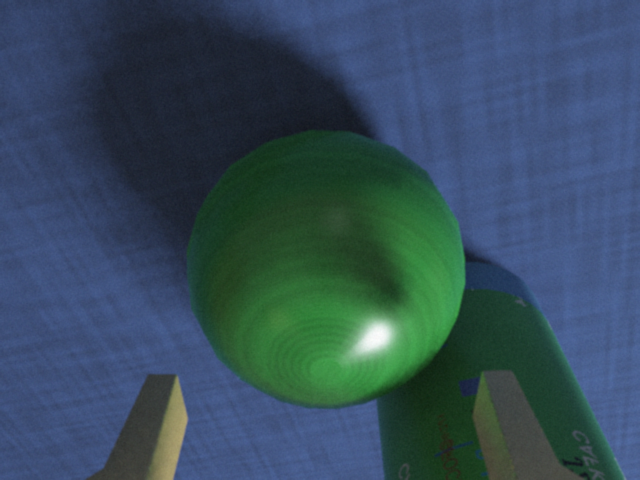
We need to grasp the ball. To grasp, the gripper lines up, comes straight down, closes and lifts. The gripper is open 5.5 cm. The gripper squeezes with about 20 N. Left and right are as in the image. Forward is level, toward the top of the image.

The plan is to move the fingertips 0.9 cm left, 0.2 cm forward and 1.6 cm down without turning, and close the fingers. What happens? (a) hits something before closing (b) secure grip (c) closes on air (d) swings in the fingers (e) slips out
e

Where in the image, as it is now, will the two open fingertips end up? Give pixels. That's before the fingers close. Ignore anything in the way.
[152, 328] and [416, 325]

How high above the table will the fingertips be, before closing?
7.0 cm
